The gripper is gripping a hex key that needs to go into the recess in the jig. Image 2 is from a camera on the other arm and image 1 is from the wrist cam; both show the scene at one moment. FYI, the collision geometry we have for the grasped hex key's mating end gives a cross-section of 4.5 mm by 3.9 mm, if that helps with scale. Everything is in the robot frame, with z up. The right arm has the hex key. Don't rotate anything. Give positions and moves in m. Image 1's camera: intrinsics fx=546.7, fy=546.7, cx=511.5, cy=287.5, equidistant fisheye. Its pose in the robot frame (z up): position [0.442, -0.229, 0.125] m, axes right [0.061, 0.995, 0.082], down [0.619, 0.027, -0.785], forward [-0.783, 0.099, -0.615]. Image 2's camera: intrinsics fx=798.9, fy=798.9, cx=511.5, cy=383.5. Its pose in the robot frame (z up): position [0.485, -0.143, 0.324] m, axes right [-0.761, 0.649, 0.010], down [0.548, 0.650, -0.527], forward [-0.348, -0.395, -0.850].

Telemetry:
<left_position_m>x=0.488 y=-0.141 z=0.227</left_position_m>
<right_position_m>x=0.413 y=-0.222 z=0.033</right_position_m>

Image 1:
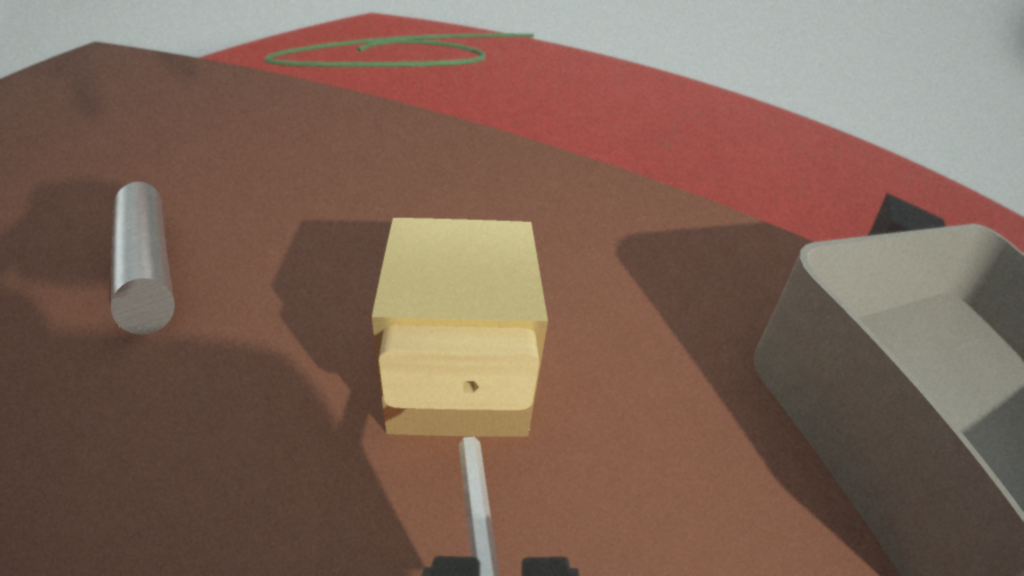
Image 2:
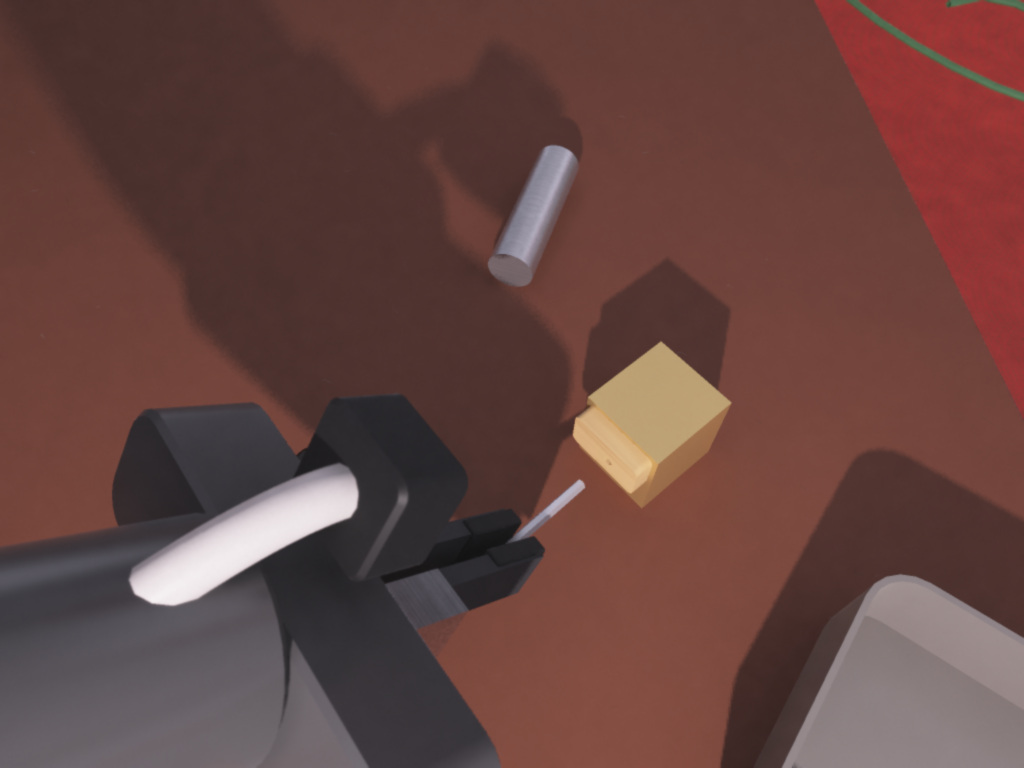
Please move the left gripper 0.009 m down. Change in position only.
x=0.000 y=0.000 z=-0.009

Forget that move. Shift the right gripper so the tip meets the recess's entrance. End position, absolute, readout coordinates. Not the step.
x=0.399 y=-0.222 z=0.035
